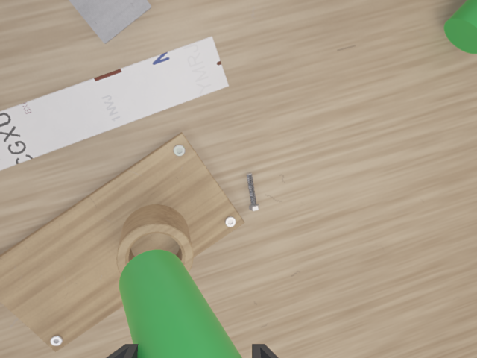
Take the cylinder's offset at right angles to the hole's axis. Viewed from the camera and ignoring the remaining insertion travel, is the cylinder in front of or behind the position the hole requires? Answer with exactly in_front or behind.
in_front
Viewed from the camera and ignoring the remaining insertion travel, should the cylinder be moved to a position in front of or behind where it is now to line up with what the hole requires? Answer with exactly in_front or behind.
behind
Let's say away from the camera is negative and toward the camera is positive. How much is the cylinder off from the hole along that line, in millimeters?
+9 mm
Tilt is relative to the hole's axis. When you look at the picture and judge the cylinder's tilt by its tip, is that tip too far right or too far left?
The tip is too far left.
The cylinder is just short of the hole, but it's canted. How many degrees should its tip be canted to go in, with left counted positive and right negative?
-12°
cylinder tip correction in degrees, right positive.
12
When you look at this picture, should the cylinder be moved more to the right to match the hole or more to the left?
right
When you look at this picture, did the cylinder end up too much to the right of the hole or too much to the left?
left
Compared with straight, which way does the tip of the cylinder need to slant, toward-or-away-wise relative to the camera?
Toward the camera
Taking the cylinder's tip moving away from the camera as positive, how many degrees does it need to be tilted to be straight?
-2°
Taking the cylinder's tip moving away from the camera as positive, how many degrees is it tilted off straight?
2°
